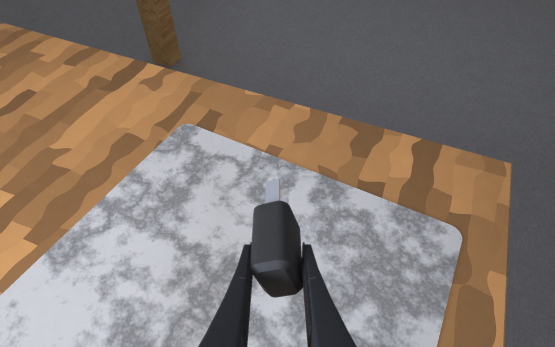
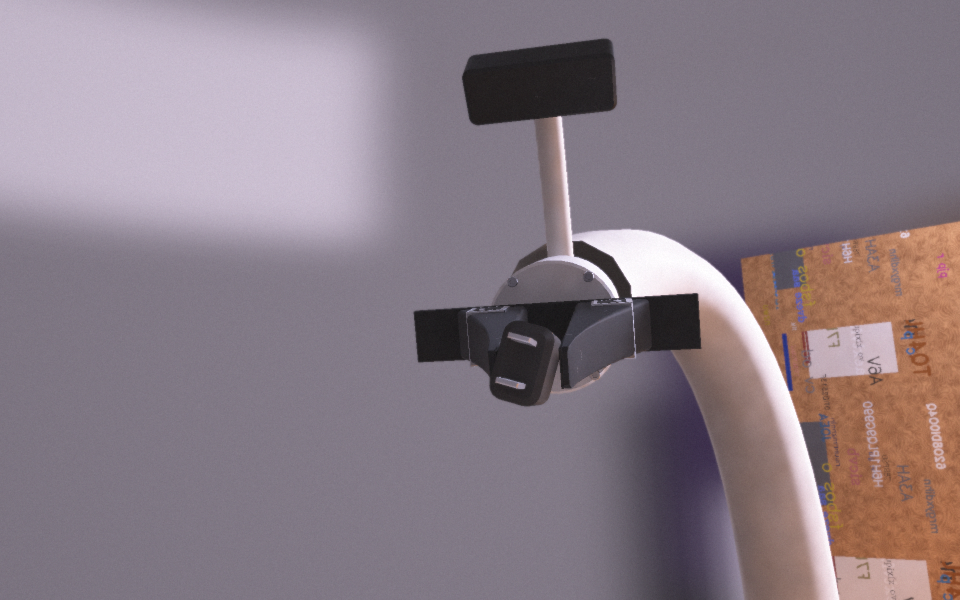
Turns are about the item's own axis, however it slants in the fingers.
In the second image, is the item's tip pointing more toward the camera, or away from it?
Toward

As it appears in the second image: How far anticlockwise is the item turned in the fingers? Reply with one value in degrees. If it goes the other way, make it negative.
-18

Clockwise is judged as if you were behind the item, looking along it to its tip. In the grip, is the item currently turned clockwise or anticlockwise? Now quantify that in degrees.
Anticlockwise, 18 degrees

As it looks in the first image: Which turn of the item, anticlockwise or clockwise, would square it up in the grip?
Clockwise
